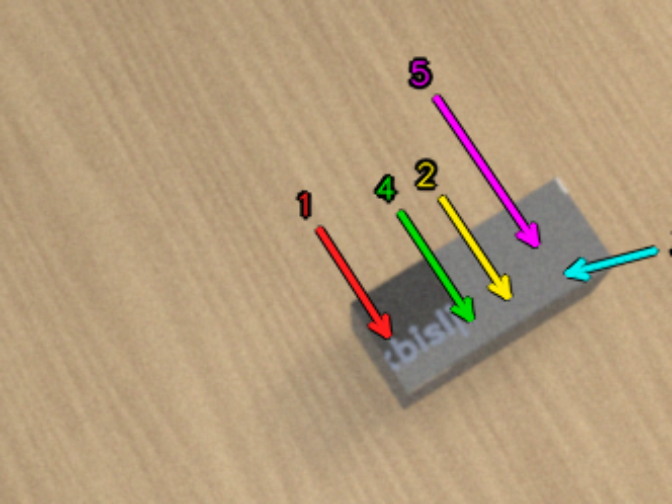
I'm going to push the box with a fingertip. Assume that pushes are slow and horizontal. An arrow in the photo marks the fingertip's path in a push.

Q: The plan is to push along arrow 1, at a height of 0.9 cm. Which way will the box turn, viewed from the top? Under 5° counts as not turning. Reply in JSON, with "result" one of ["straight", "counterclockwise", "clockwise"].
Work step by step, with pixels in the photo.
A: The push goes from (319, 229) to (387, 334).
In the photo, it goes mostly down.
The center of mass is at (477, 297). Projected to the push's height, it's at (475, 303).
The push's line passes left of the center of mass.
Pushing down, left of the center of mass, turns it counterclockwise.
Answer: {"result": "counterclockwise"}
